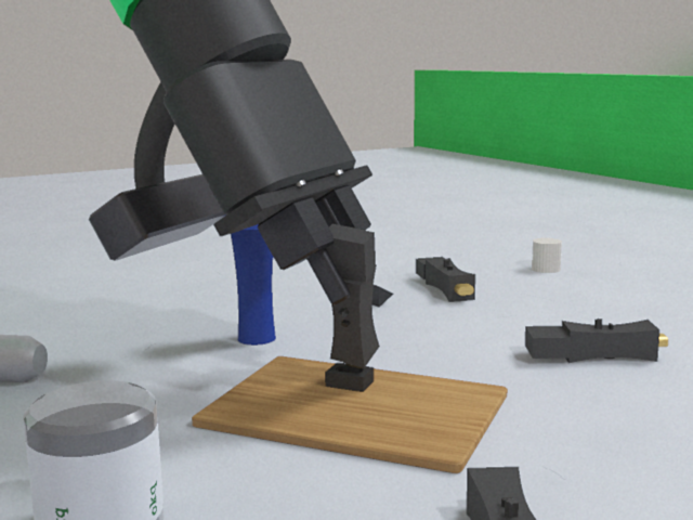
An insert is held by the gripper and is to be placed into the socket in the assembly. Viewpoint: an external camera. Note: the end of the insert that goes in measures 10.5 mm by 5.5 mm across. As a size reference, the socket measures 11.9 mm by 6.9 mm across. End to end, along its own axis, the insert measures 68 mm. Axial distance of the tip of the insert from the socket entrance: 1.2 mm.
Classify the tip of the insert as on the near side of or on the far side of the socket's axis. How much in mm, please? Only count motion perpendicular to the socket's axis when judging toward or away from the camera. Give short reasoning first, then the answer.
Leading end at (355, 363), socket at (349, 369)
Gap along the axis ≈ 1.2 mm
Pushed straight in, it lands at (355, 365)
Its miss has a component of 3.5 px to the far side
Scale that way ≈ 0.79 px/mm
Offset = 3.5 / 0.79 = 4.4 mm
=> Far side, 4.4 mm
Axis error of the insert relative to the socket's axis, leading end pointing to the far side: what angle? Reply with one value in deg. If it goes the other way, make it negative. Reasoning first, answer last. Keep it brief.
If it were straight, the insert would be seen about 70° from end-on
It's seen about 51° from end-on
Its upper end leans 70 - 51 = 19° to the near side, so its leading end points to the far side
=> +19
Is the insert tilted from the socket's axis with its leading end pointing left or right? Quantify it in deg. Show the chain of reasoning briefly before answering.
Leading end at (355, 363)
50 mm back along its center line: (350, 270)
If it were straight, that would be at (354, 255)
The difference has a component of 4.5 px left
At about 2.32 px/mm, that's 4.5 / 2.32 = 1.9 mm
Its upper end leans asin(1.9 / 50) = 2° that way, so its leading end points right
=> Right, 2 degrees
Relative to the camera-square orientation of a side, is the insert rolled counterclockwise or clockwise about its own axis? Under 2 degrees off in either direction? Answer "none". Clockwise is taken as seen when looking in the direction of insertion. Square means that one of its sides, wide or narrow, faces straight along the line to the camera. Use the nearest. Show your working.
Across its leading end, its midline runs from (345, 360) to (365, 365)
Square to the camera, that would run from (344, 363) to (366, 362)
So it's rolled about 27° clockwise
=> Clockwise
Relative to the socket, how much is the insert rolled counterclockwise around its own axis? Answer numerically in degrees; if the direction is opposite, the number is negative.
-4
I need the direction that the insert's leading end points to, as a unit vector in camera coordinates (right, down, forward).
[0.05, 0.85, 0.53]
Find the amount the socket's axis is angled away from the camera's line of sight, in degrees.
69 degrees
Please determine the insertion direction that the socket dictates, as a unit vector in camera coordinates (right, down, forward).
[0.01, 0.97, 0.24]
